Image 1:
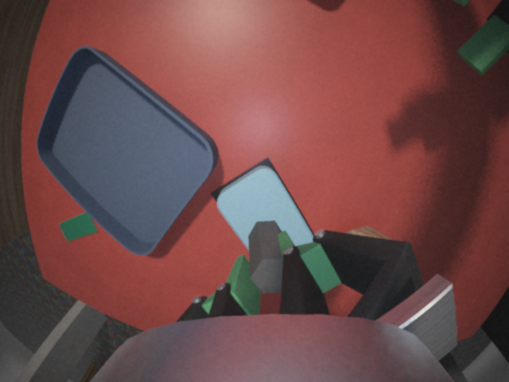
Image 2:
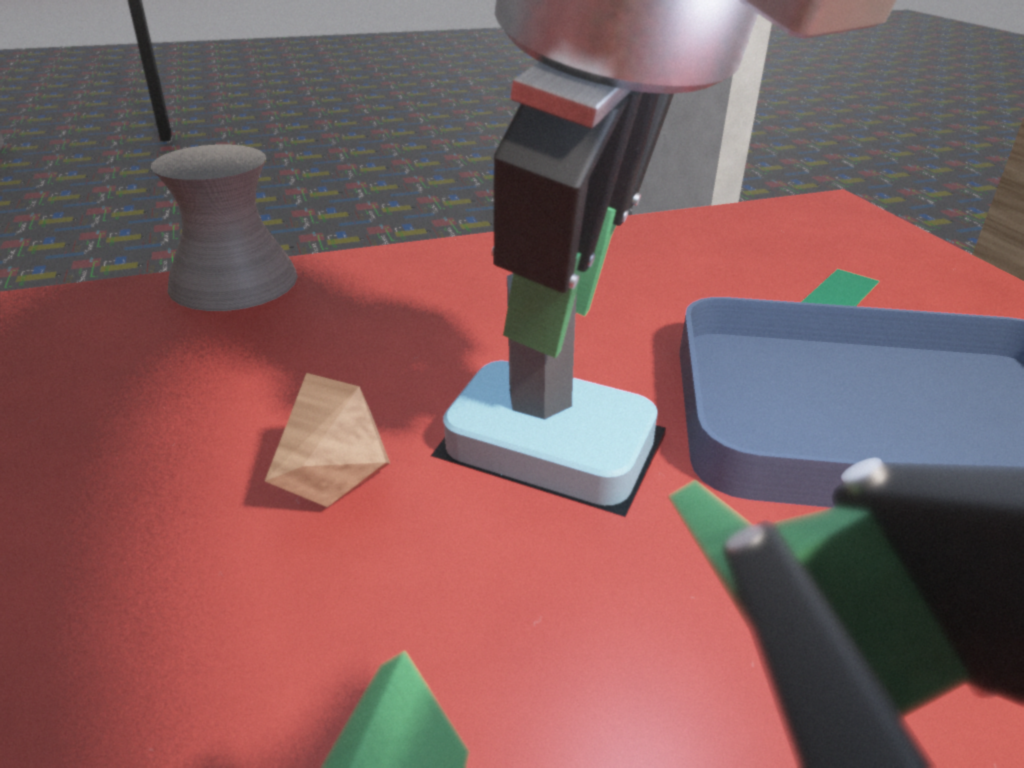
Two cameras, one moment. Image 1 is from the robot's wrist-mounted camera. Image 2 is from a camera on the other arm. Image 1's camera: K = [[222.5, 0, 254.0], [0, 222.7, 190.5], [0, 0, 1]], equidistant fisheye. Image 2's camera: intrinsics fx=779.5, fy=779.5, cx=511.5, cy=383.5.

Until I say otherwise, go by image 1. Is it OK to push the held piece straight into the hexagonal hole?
Yes. It's lined up and straight, so push it straight in.
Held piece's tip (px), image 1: (266, 235)
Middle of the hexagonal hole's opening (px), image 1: (266, 235)
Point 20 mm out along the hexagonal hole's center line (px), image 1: (268, 247)
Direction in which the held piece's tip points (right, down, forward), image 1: [-0.05, -0.25, 0.97]
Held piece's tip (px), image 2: (540, 397)
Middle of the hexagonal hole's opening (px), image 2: (540, 397)
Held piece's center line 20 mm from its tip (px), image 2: (540, 358)
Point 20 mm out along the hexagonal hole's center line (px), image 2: (540, 359)
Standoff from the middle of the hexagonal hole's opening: 0.2 mm
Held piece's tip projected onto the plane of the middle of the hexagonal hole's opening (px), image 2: (540, 397)
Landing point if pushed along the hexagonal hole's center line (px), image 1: (266, 235)
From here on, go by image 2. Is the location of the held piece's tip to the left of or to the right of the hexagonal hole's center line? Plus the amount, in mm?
0.0 mm
